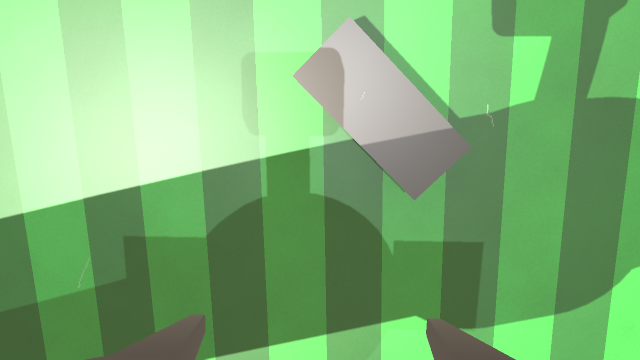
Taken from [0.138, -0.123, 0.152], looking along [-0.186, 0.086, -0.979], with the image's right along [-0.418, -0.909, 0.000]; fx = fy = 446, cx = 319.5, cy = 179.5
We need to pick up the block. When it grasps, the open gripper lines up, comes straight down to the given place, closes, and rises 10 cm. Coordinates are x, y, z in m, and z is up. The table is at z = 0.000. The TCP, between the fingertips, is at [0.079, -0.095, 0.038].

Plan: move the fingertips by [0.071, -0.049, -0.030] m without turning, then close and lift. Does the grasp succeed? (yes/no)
no
